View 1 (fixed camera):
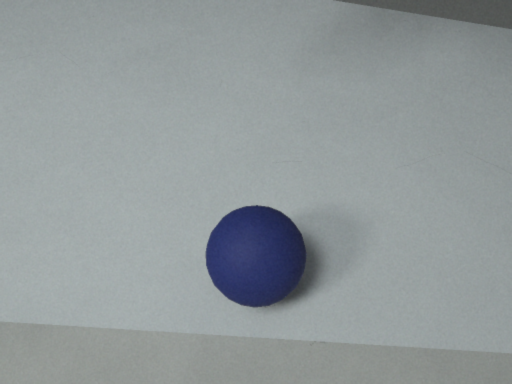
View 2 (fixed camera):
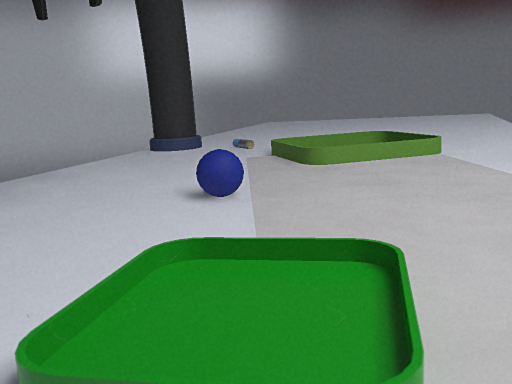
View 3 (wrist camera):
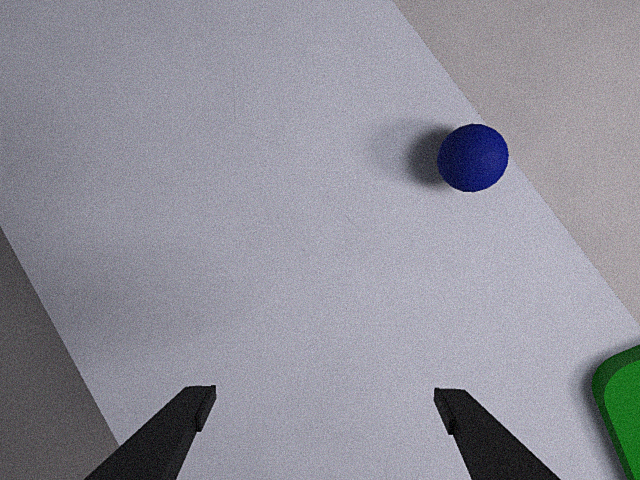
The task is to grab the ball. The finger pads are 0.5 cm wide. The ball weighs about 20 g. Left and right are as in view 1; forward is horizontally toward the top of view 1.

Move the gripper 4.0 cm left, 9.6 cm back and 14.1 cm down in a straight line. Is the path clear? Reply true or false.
true
